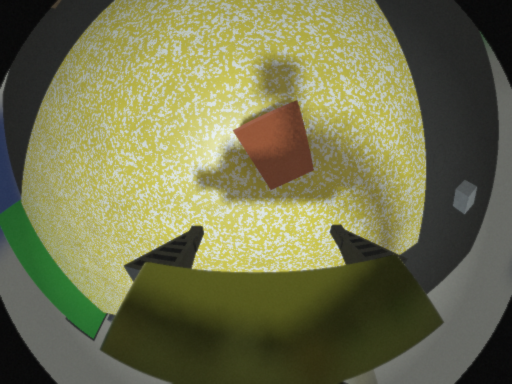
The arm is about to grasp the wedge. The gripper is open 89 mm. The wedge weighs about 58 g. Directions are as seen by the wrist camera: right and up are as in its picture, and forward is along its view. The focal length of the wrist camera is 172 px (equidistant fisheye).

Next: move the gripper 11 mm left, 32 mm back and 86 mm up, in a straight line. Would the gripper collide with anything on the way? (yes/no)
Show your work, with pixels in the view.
Path of the gripper's tip: (268, 231) to (252, 82)
Height above the table: 56 mm to 52 mm
Nothing is in the way.
Answer: no

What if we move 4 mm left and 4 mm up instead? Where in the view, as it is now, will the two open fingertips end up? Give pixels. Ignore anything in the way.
(198, 224) and (325, 223)

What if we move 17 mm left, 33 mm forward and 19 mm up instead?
(196, 200) and (297, 200)

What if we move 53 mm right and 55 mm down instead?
(278, 298) and (374, 282)
